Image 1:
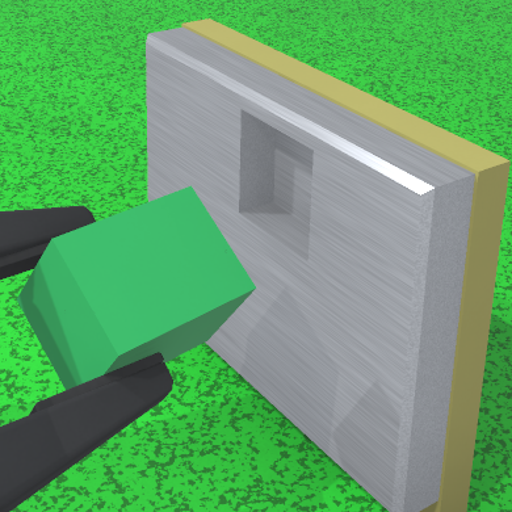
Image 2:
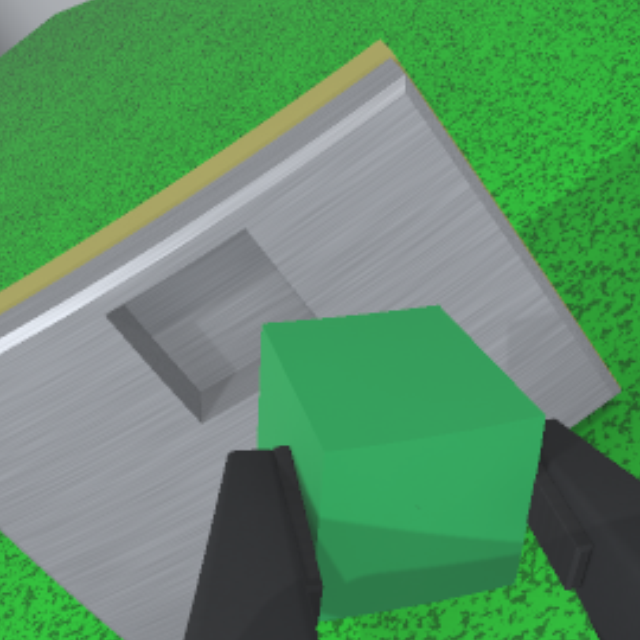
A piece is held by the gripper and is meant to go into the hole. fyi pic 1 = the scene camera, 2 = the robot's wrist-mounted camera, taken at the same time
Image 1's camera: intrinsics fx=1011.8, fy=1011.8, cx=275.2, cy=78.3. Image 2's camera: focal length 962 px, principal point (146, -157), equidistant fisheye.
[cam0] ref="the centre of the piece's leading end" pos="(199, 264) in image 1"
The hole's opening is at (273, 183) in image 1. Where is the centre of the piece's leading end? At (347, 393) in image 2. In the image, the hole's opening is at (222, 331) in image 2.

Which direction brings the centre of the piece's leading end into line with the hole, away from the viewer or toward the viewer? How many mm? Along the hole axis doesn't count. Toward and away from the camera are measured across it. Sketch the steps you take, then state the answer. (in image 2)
Image 2: leading end at (347, 393), hole at (222, 331)
Image 1: leading end at (199, 264), hole at (273, 183)
Let g be the gap along the axis, d the offset away from image 2's camera, and s the offset to the right in image 2
s ≈ 17.7 mm
In image 2 it looks 11.8 mm out along the axis: 0.5 g + 0.86 d - 0.08 s = 11.8
In image 1 it looks 21.0 mm out along the axis: 0.84 g + 0.45 d - 0.3 s = 21.0
Solving: g = 33.5 mm, d = -4.1 mm
So: 4.1 mm away

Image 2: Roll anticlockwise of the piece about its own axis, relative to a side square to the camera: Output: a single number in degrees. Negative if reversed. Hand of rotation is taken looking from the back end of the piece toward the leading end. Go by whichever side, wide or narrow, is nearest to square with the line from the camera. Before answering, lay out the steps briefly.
Across its leading end, its midline runs from (258, 402) to (431, 382)
Square to the camera, that would run from (268, 436) to (425, 347)
So it's rolled about 28° clockwise
So: -28

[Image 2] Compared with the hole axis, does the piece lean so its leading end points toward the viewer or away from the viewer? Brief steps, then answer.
Leading end at (347, 393)
30 mm back along its center line: (414, 503)
If it were straight, that would be at (385, 521)
The difference has a component of 9.2 px toward the viewer
At about 5.67 px/mm, that's 9.2 / 5.67 = 1.6 mm
Its back end leans asin(1.6 / 30) = 3° that way, so its leading end points away from the viewer
So: away

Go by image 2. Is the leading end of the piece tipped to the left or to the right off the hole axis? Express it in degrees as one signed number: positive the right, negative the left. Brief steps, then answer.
Leading end at (347, 393)
30 mm back along its center line: (414, 503)
If it were straight, that would be at (385, 521)
The difference has a component of 30.7 px to the right
At about 8.39 px/mm, that's 30.7 / 8.39 = 3.7 mm
Its back end leans asin(3.7 / 30) = 7° that way, so its leading end points to the left
So: -7

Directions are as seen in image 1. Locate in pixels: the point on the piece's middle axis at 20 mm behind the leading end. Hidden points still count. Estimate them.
(125, 298)

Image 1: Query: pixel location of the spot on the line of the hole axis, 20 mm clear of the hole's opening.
(207, 203)

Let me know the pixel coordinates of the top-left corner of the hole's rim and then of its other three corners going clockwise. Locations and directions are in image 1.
(241, 109), (313, 150), (308, 261), (238, 212)

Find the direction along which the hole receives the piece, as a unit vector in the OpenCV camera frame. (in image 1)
[0.81, -0.18, 0.56]

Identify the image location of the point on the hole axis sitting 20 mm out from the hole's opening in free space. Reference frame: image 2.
(228, 391)

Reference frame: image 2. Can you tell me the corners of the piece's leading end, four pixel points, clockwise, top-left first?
(261, 323), (438, 304), (423, 453), (255, 474)

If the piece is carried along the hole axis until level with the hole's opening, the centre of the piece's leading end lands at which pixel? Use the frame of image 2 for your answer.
(316, 292)

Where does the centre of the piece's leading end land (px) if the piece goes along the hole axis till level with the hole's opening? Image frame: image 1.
(317, 224)

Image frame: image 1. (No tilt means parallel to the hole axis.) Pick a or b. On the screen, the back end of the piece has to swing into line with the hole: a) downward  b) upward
b

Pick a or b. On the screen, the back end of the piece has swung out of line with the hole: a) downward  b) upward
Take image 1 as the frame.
a
